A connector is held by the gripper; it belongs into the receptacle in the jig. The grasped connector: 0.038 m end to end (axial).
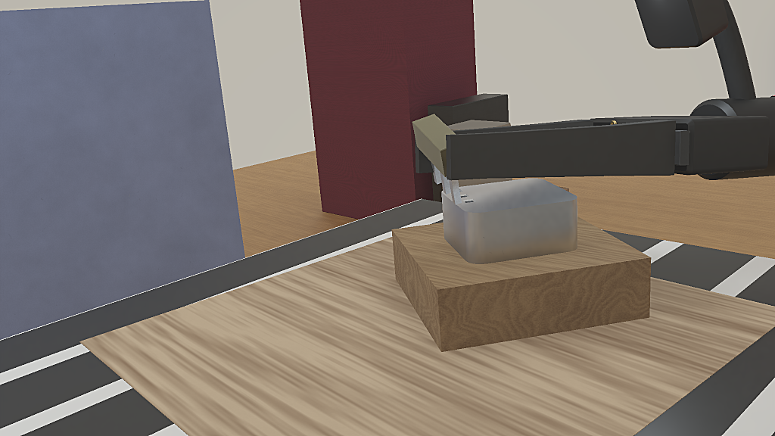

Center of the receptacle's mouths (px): (462, 195)
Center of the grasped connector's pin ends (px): (447, 191)
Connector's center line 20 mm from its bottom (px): (442, 160)
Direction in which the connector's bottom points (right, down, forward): [0.19, 0.80, 0.57]
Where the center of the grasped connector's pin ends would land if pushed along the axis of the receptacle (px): (448, 201)
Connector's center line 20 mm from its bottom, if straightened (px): (445, 155)
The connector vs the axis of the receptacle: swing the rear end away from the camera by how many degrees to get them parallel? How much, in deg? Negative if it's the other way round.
+20
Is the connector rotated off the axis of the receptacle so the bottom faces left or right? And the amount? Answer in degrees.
5 degrees right
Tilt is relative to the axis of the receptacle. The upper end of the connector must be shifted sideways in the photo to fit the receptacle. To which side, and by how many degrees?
Right, 5°
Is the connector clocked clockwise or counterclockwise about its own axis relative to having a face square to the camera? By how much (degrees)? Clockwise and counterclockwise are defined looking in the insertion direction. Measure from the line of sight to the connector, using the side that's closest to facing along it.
19 degrees counterclockwise
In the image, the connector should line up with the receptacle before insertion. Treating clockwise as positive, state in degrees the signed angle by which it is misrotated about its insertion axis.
-6°
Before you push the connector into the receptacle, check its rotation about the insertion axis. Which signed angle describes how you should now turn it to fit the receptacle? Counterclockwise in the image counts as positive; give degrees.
-6°
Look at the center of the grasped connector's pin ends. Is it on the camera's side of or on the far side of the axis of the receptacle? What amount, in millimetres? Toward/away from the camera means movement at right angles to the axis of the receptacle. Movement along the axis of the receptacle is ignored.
Unclear from this view: probably between 20.0 mm to the camera's side and 10.0 mm to the camera's side. I'd look again from closer, or from another side.
